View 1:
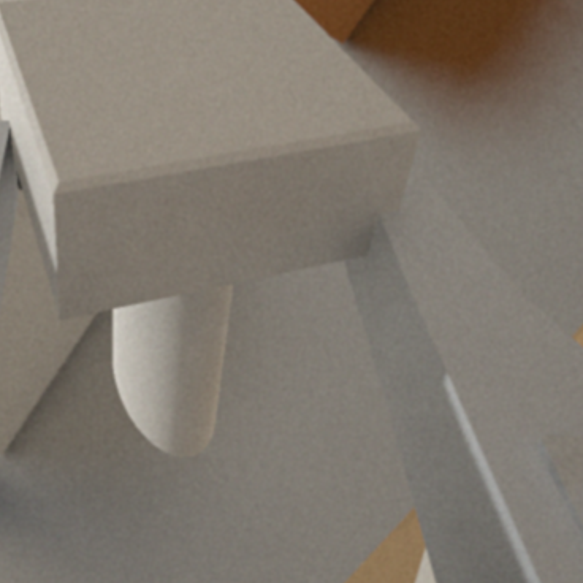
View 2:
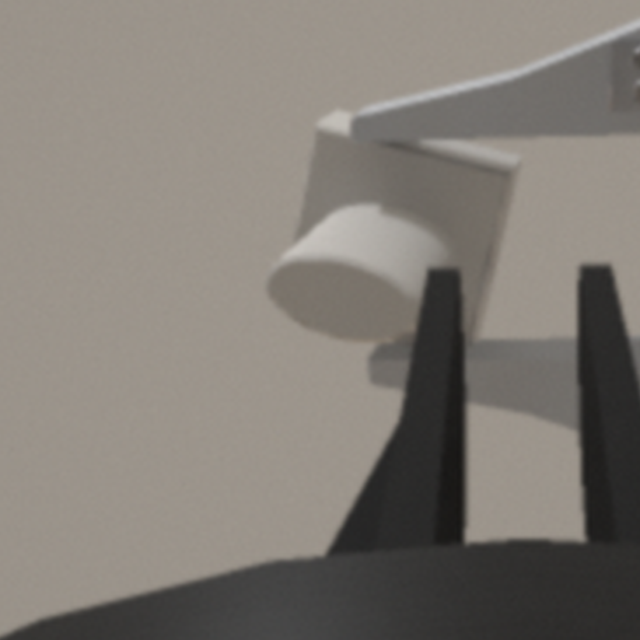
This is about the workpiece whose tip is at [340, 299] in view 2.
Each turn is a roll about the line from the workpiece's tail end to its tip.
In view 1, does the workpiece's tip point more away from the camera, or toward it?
Away
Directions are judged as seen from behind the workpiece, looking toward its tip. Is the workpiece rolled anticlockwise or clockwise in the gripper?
Anticlockwise
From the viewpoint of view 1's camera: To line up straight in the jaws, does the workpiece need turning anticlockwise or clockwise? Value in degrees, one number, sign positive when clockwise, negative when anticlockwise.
16
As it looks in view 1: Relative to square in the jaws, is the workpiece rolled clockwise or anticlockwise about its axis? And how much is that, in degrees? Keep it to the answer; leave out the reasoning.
16° anticlockwise
